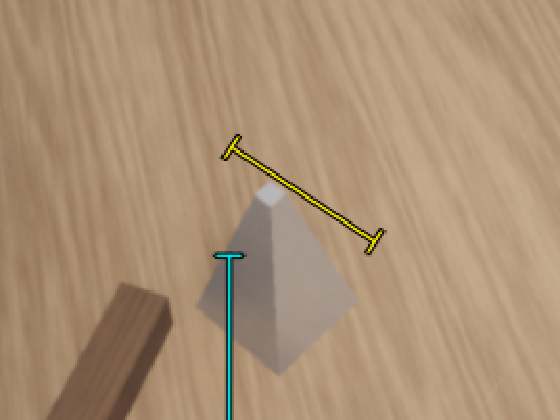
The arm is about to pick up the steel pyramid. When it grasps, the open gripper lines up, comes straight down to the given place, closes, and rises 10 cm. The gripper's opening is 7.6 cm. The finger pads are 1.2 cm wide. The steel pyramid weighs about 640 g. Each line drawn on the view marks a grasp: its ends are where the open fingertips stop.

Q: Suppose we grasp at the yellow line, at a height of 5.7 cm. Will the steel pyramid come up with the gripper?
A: No.
